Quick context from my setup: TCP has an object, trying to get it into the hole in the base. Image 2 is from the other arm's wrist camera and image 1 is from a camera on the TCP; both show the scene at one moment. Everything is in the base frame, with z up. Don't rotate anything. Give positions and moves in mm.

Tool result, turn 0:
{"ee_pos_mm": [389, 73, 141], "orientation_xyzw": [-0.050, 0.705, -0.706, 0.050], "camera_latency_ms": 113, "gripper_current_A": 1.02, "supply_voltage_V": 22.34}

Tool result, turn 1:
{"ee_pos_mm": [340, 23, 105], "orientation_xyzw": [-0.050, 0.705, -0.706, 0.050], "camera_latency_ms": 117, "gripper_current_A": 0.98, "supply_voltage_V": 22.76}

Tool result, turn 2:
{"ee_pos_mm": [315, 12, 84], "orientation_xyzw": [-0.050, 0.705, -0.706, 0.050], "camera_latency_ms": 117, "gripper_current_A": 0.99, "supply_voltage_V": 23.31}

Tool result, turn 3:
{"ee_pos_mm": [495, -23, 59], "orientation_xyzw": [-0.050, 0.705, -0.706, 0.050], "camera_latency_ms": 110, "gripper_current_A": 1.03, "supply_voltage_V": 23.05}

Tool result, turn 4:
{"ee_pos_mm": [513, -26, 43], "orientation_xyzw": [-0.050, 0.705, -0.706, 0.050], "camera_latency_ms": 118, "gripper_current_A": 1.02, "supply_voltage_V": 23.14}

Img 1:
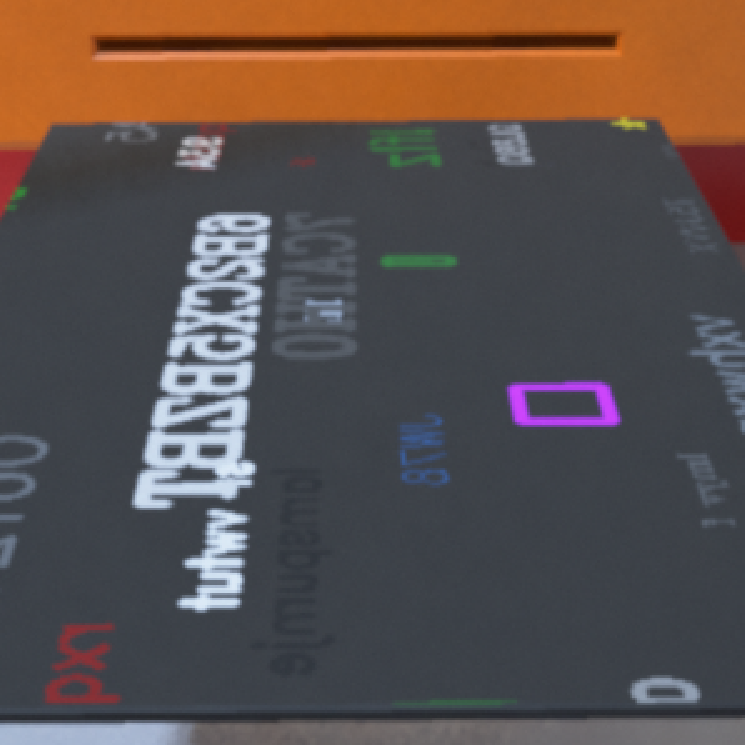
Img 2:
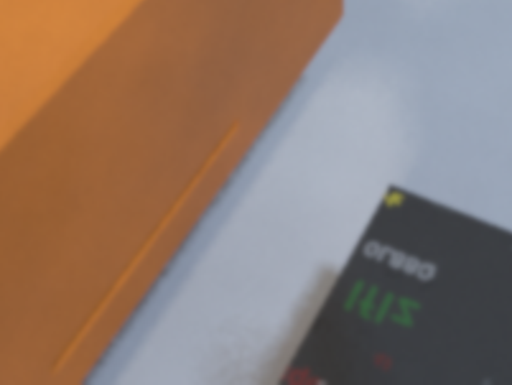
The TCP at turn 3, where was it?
[495, -23, 59]
